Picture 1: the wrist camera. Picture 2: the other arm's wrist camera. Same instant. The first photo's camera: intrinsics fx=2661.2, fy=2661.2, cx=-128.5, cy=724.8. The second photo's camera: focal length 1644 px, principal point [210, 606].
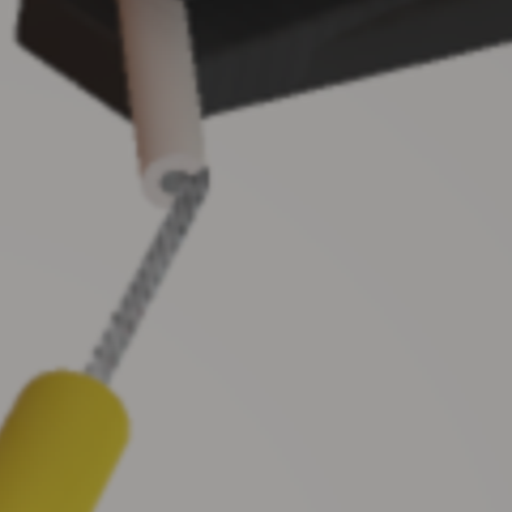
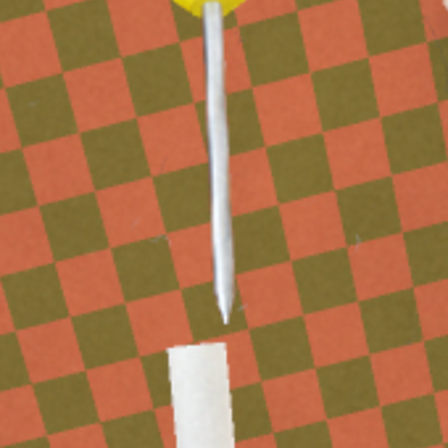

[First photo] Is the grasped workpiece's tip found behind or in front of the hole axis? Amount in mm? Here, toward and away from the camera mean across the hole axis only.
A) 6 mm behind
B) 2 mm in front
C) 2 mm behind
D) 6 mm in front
B
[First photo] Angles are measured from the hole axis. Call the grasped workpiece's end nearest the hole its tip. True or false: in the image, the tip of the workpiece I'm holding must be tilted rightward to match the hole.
False
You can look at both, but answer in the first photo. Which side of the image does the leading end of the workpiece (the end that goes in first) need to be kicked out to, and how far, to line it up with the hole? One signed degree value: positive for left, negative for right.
20°
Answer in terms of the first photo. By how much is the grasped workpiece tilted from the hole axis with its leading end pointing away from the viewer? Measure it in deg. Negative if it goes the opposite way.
9
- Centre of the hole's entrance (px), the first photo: [175, 182]
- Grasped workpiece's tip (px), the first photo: [206, 167]
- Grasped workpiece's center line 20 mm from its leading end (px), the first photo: [123, 325]
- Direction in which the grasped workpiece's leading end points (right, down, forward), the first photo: [0.35, -0.65, 0.68]
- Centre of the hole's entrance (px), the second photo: [196, 345]
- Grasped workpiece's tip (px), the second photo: [225, 323]
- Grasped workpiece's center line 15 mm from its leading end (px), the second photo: [218, 155]
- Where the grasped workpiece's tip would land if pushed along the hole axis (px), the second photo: [227, 342]
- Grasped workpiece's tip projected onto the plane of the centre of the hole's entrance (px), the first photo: [204, 153]
